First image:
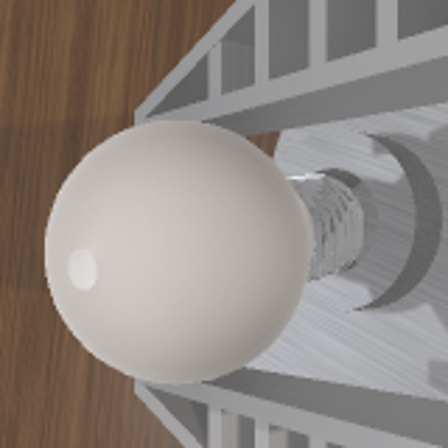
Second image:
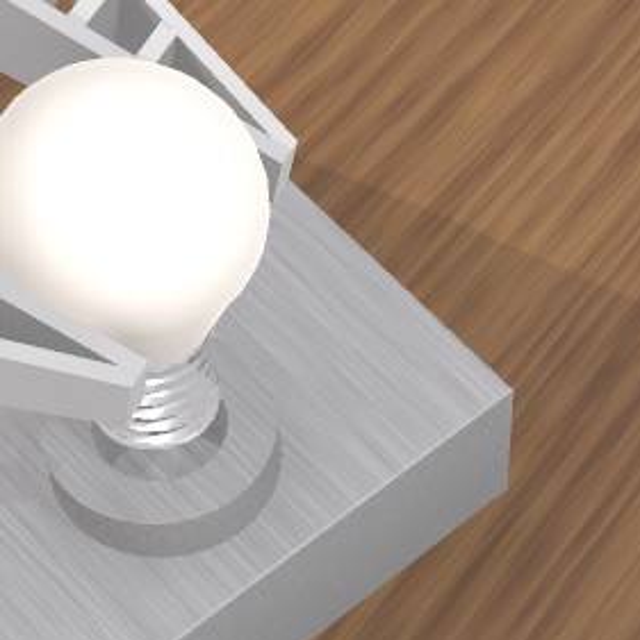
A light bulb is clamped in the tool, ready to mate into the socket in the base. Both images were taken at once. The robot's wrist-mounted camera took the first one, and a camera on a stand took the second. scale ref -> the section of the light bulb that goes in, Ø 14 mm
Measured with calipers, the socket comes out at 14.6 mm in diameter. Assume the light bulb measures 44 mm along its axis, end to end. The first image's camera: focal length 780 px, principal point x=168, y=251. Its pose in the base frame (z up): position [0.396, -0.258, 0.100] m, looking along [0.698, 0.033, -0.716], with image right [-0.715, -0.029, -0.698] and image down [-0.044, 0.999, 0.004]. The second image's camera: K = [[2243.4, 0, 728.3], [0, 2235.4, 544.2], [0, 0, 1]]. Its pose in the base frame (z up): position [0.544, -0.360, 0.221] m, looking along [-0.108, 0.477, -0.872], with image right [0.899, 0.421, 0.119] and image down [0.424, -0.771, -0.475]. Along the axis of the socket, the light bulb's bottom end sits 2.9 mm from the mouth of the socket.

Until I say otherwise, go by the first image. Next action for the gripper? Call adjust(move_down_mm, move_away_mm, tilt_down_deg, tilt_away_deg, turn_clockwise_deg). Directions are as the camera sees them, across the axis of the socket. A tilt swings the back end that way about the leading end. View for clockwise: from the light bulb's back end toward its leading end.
adjust(-0.6, 0.5, -6, 4, 0)
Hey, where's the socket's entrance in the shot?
x=330, y=221
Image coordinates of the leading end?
x=321, y=225
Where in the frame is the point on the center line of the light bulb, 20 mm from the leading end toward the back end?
x=235, y=241
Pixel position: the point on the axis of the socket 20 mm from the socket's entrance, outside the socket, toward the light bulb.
x=239, y=217
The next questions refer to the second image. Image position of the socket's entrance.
x=159, y=423
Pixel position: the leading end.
x=156, y=403
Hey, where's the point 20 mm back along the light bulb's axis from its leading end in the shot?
x=136, y=278
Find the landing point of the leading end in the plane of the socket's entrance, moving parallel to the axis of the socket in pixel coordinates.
x=159, y=417
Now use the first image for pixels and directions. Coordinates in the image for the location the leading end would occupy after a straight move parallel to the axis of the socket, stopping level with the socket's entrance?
x=333, y=225
